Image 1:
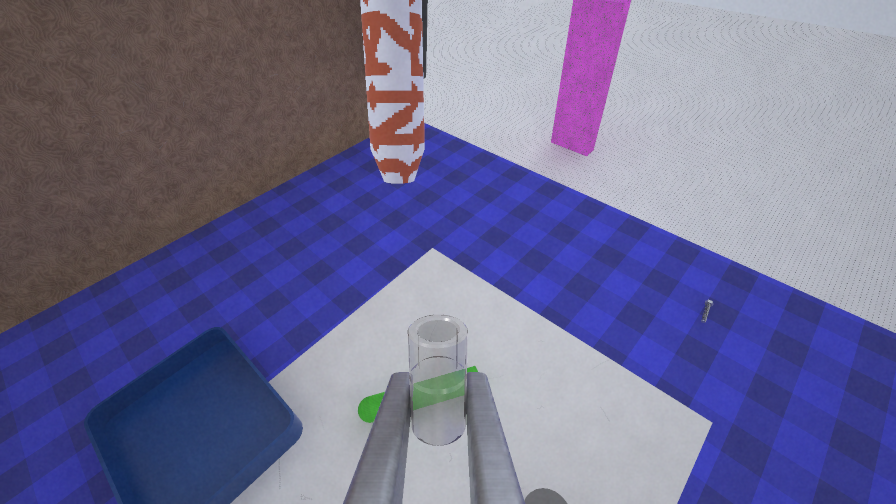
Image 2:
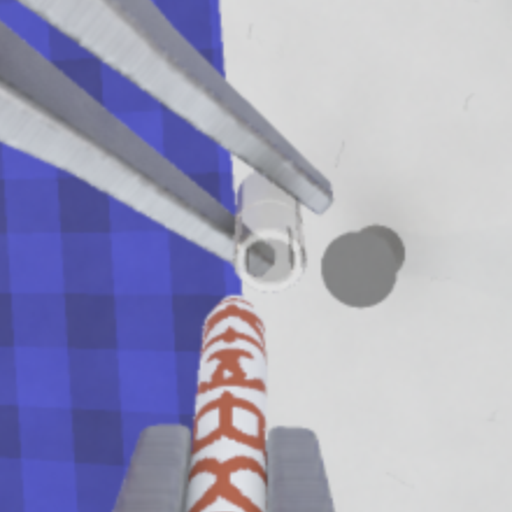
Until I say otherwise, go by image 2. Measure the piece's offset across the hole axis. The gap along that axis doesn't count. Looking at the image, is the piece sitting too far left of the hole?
Yes
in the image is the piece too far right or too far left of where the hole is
too far left
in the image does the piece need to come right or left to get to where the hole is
right
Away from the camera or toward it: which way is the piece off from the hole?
toward
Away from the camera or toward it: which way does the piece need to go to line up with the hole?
away
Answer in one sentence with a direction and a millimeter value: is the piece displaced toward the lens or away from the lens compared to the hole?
It is displaced 9.9 mm toward the lens.
